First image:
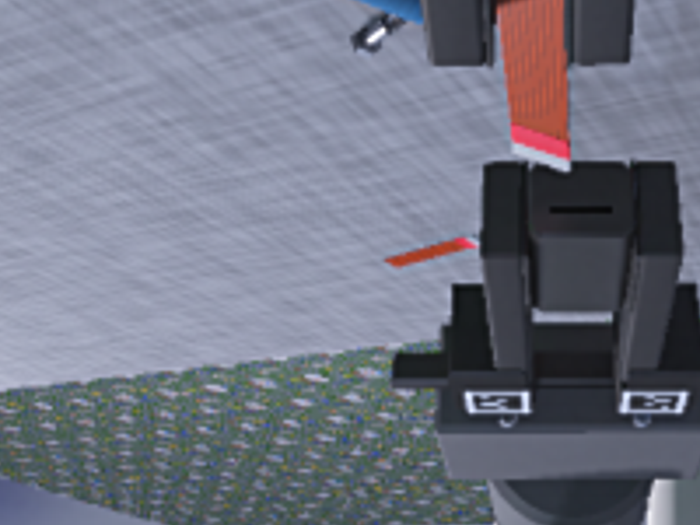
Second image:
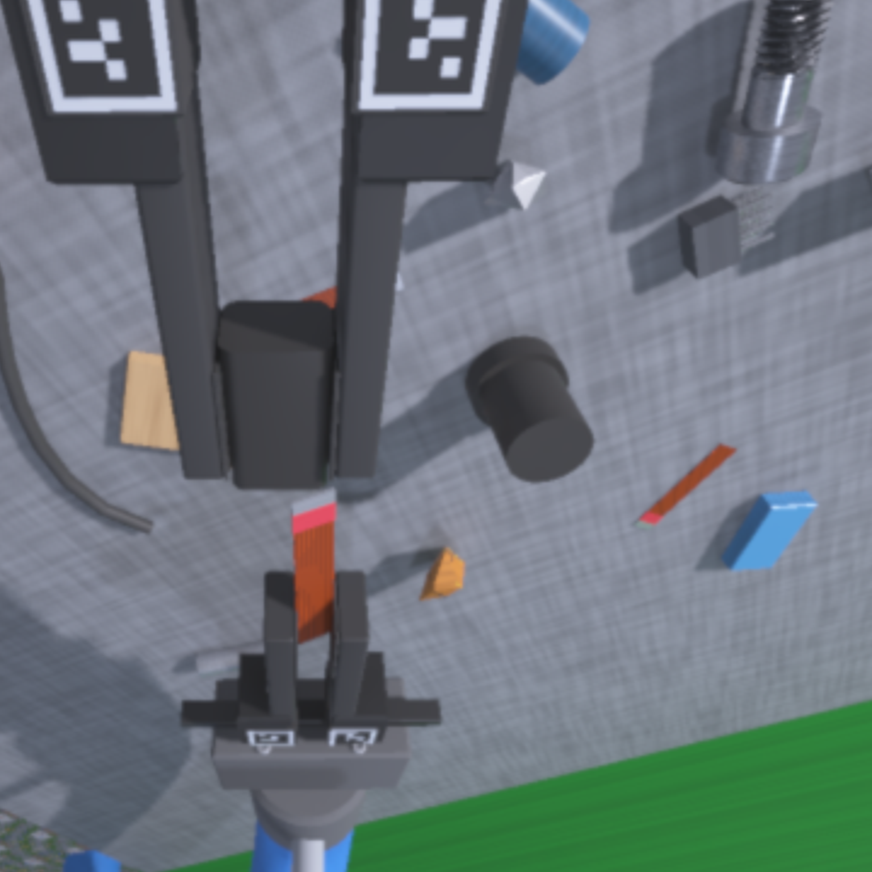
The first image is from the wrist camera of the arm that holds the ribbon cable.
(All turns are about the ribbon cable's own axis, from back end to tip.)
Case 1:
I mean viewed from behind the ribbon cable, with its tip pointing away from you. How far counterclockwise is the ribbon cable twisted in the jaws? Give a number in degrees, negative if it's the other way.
-23
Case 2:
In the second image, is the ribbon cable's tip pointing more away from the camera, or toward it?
Toward
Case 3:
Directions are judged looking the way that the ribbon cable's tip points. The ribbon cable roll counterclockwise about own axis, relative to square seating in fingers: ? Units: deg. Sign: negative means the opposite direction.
-23
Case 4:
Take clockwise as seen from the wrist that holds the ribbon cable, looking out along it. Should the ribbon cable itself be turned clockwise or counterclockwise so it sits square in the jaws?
Counterclockwise
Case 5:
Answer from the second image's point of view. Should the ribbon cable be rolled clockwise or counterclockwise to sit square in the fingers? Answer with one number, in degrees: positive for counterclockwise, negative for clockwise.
-23
